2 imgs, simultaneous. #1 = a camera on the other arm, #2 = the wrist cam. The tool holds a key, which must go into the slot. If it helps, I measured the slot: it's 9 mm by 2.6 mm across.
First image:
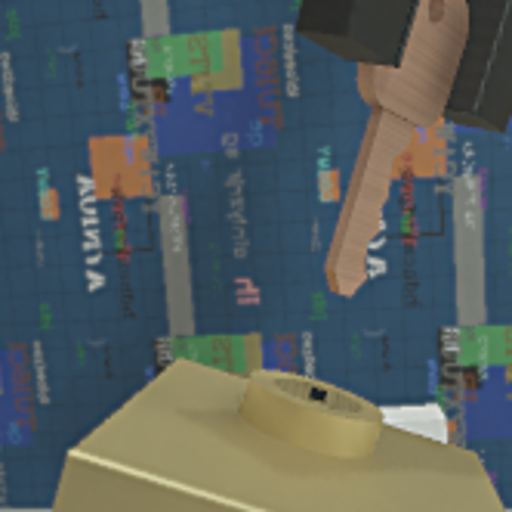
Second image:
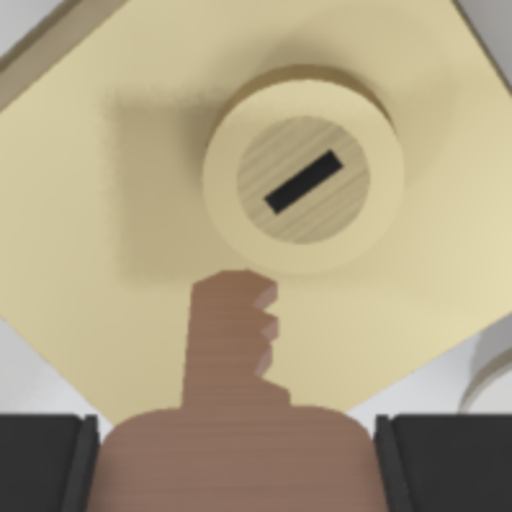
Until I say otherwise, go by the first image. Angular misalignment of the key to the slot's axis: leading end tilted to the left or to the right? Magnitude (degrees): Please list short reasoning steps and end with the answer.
Leading end at [340, 293]
30 mm back along its center line: [404, 83]
If it were straight, that would be at [407, 83]
The difference has a component of 2.8 px to the left
At about 7.3 px/mm, that's 2.8 / 7.3 = 0.4 mm
Its back end leans asin(0.4 / 30) = 1° that way, so its leading end points to the right
Final answer: 1° right
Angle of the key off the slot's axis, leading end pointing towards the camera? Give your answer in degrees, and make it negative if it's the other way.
2
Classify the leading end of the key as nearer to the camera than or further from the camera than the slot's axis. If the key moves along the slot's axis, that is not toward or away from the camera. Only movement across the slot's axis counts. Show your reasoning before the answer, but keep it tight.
The first image: leading end at [340, 293], slot at [318, 394]
The second image: leading end at [236, 278], slot at [303, 182]
Let g be the gap along the axis, d the offset away from the first image's camera, and s the offset to the right in the first image
s ≈ -1.4 mm
In the first image it looks 14.5 mm out along the axis: 0.98 g + 0.2 d = 14.5
In the second image it looks -7.0 mm across the axis (right is positive): 0.86 d + 0.51 s = -7.0
Solving: g = 16.3 mm, d = -7.3 mm
Final answer: nearer
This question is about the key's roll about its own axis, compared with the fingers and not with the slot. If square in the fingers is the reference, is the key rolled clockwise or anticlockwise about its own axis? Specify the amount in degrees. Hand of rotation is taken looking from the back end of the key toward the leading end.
2° anticlockwise
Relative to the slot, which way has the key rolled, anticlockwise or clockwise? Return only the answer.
clockwise
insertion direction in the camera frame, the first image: [-0.30, 0.94, 0.17]
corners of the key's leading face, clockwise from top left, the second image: [223, 270], [249, 269], [249, 286], [224, 287]
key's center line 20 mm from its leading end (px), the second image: [236, 385]
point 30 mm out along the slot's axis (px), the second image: [314, 317]
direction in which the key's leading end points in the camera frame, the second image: [0.00, -0.53, 0.84]
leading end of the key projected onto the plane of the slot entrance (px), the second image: [240, 211]
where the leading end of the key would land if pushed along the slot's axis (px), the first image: [305, 401]
